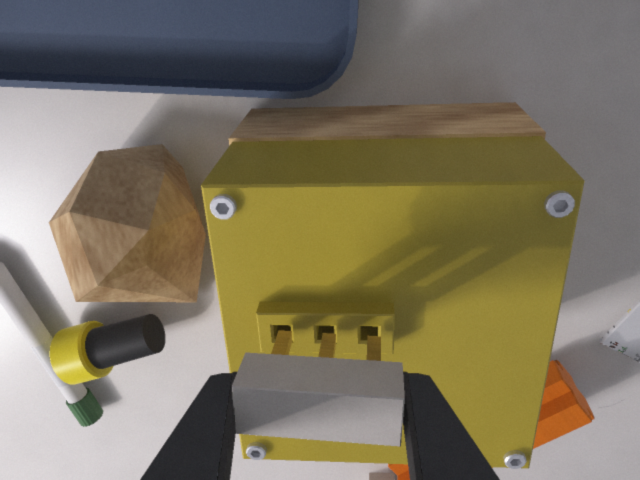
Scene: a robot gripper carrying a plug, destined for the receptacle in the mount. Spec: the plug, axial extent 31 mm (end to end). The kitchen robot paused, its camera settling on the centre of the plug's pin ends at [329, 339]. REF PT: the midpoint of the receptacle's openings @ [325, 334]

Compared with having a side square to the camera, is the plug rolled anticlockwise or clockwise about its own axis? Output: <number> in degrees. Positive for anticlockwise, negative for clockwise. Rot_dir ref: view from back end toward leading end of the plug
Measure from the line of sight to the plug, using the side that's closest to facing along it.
7

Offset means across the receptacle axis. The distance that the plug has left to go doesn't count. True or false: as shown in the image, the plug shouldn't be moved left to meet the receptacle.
False

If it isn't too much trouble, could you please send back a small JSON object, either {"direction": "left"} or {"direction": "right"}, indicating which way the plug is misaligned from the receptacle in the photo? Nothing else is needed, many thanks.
{"direction": "right"}

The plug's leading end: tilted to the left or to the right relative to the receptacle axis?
right

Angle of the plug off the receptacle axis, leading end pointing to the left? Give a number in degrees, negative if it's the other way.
-2

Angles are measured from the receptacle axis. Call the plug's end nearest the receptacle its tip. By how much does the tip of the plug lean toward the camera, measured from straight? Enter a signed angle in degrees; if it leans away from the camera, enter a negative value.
-5°

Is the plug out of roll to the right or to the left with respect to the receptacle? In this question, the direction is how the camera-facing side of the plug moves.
right

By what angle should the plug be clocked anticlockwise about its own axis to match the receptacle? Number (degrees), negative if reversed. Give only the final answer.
2

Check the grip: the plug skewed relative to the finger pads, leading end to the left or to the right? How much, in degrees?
6° right
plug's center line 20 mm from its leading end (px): [321, 385]
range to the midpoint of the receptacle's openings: 15.2 cm
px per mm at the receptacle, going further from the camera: 2.9
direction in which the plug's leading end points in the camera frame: [0.10, -0.38, 0.92]
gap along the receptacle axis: 2.7 mm
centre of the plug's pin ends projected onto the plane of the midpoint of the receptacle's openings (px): [329, 333]
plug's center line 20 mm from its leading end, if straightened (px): [324, 391]
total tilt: 6°
